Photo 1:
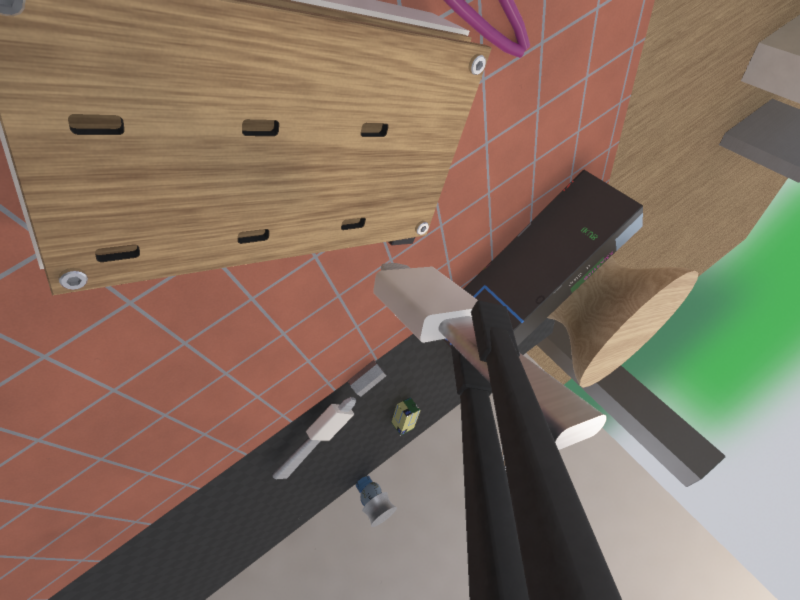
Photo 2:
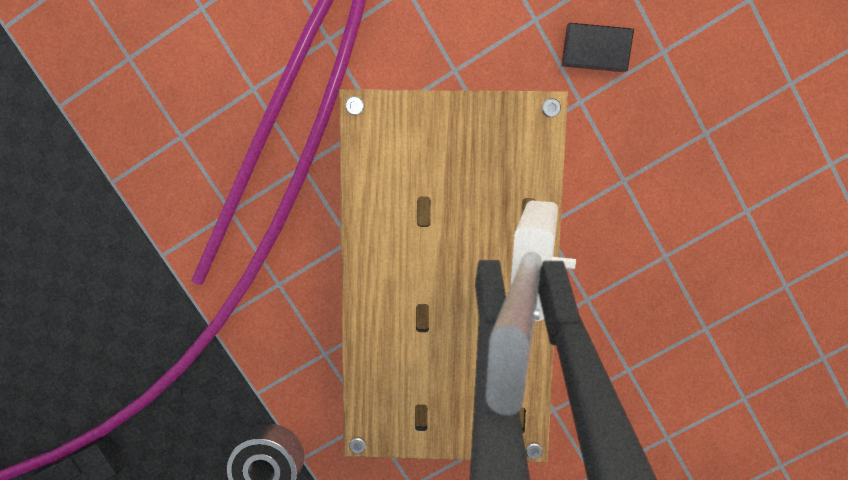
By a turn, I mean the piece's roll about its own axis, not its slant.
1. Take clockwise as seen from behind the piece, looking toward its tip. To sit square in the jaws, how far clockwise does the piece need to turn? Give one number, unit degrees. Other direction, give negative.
0

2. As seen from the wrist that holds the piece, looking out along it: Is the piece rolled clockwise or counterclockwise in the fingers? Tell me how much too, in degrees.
0°
